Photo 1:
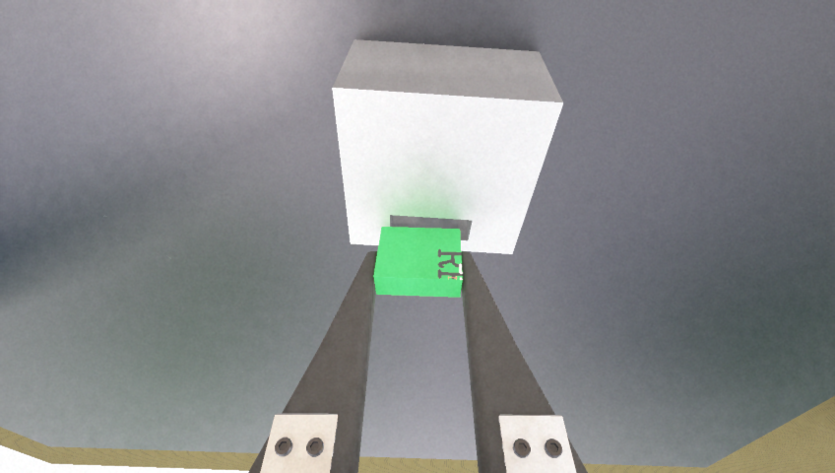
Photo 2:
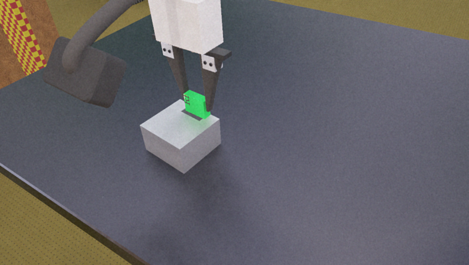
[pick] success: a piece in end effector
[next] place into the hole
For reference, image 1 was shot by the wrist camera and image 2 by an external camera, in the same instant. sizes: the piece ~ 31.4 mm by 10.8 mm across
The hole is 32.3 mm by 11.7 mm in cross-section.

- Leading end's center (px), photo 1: [420, 236]
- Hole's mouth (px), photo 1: [430, 228]
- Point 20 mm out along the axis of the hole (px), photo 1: [428, 266]
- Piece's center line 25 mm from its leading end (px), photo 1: [417, 286]
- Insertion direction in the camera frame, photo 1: [0.04, -0.71, 0.70]
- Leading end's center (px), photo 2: [198, 112]
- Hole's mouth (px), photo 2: [193, 113]
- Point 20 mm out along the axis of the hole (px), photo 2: [191, 100]
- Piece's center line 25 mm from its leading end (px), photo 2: [196, 96]
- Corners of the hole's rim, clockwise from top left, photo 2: [180, 111], [187, 106], [205, 116], [199, 121]
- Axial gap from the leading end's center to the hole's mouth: 0 mm
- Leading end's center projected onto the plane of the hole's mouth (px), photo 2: [198, 112]
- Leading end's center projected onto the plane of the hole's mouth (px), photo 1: [420, 236]
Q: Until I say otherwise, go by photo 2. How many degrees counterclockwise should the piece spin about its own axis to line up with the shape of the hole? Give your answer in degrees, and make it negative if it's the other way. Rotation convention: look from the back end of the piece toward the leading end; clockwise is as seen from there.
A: -3
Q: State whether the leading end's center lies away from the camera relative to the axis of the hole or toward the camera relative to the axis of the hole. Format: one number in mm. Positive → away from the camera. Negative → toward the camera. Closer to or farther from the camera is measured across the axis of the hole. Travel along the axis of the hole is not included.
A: 1
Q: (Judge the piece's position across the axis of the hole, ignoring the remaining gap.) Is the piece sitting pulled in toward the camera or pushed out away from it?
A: Pushed out away from the camera, 1 mm.
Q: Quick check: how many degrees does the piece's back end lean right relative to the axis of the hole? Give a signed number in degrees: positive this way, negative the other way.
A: 0
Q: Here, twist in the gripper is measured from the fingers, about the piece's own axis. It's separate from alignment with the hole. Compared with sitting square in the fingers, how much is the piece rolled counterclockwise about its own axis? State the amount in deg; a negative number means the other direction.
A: 0
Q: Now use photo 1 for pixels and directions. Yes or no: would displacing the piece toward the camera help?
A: Yes
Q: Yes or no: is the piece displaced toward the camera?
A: No
